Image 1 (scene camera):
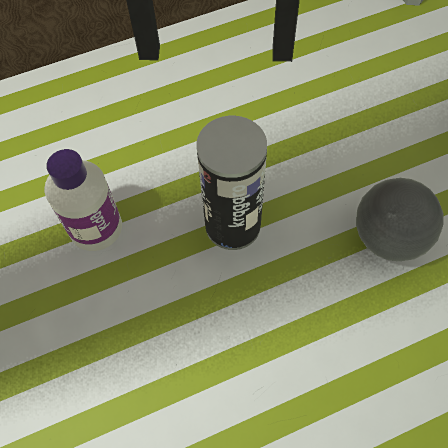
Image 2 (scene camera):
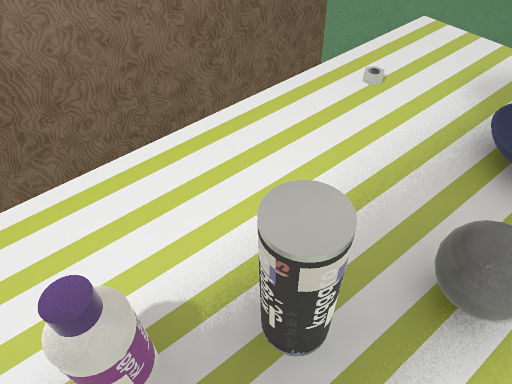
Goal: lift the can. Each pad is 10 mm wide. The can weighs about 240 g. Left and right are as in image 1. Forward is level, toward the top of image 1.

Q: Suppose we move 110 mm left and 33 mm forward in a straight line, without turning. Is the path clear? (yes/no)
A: yes
